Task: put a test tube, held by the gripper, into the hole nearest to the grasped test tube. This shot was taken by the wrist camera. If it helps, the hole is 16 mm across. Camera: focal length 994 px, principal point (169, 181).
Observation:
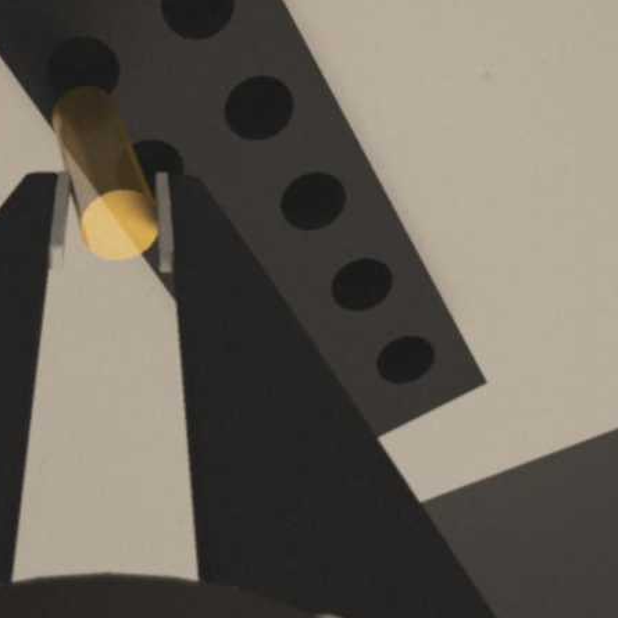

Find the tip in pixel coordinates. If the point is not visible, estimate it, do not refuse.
(84, 114)
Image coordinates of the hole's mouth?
(83, 71)
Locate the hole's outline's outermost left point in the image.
(46, 75)
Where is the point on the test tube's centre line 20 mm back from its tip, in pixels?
(97, 154)
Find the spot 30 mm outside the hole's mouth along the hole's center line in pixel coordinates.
(89, 129)
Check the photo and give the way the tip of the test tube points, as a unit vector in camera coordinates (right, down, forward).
[-0.20, -0.46, 0.86]
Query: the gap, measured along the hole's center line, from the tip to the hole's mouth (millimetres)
2
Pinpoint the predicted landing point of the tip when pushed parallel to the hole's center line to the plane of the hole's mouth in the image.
(83, 110)
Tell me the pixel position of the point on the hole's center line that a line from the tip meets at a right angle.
(83, 75)
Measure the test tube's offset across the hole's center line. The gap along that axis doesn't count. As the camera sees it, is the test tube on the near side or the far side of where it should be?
the far side
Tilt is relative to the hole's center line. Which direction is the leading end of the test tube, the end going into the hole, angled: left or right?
left
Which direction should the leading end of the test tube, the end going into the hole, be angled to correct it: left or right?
right
